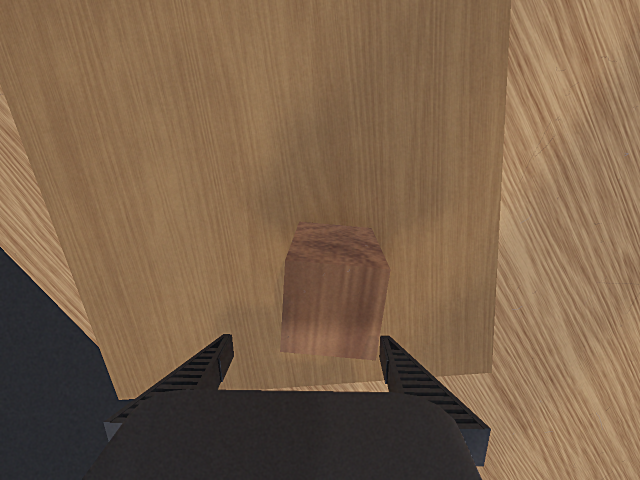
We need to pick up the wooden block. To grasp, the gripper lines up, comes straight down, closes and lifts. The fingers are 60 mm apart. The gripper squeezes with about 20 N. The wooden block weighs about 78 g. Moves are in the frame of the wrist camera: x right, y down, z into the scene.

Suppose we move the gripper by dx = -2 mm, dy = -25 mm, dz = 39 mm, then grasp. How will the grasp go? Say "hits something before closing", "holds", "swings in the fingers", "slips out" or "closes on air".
hits something before closing
